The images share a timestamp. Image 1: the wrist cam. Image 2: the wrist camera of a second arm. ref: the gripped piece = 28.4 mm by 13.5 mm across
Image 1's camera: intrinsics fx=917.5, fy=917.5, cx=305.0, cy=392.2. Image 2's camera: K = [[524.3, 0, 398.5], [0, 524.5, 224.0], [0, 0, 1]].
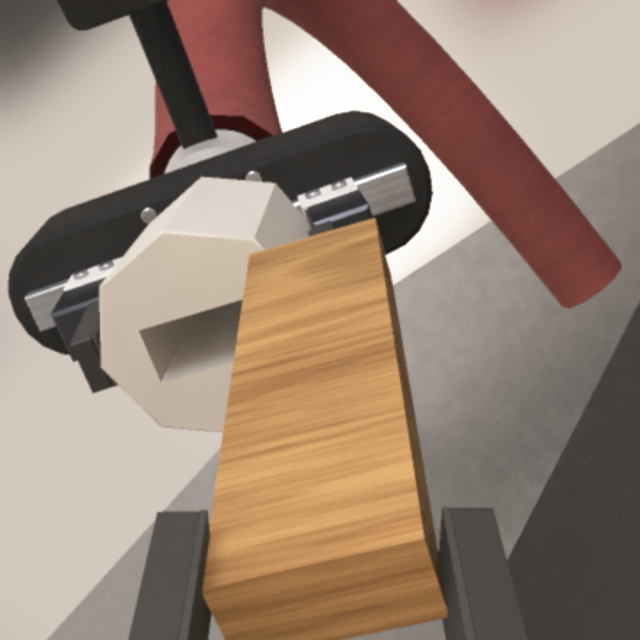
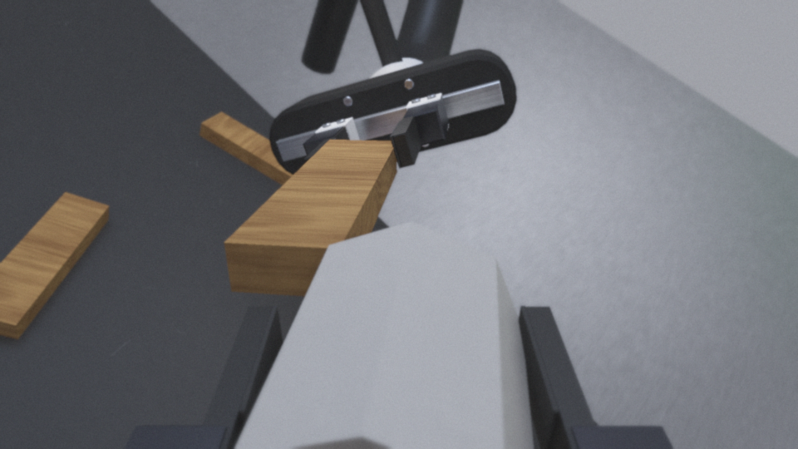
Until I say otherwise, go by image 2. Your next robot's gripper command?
Swing the gripped piece's back end 7 deg toward the camera, pivoting on its leading end. Shift the gripped piece 32.4 mm right. Then push it straight in.
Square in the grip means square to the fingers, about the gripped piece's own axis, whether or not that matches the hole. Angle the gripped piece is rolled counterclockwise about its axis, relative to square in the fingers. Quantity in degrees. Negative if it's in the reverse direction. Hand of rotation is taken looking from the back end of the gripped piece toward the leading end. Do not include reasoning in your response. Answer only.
16
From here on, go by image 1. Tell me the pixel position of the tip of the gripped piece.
[320, 263]
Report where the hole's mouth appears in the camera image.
[207, 340]
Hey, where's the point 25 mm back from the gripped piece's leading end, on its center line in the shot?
[321, 316]
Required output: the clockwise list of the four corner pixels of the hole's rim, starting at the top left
[138, 330], [255, 295], [275, 350], [161, 382]
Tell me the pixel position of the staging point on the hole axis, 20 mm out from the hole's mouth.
[192, 375]
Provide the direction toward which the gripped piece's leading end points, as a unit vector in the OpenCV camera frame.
[0.01, -0.53, 0.85]
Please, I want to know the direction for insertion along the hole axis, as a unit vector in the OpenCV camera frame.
[0.05, -0.43, 0.90]
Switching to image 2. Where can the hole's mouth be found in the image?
[409, 316]
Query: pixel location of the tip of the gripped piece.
[283, 270]
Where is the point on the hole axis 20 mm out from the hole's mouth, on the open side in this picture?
[417, 269]
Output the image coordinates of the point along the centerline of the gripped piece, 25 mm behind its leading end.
[312, 229]
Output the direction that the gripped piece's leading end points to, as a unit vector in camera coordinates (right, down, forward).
[-0.13, 0.39, -0.91]
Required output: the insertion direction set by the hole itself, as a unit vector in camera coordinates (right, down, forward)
[-0.13, 0.50, -0.85]
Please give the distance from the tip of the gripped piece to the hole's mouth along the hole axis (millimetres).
1.1
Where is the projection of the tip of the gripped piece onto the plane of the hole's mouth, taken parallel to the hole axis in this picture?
[282, 273]
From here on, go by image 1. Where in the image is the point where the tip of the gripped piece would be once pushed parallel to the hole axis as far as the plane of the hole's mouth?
[320, 262]
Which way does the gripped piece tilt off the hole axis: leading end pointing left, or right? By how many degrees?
4 deg left
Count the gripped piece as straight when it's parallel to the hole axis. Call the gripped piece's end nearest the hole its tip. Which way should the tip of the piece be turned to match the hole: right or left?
Right
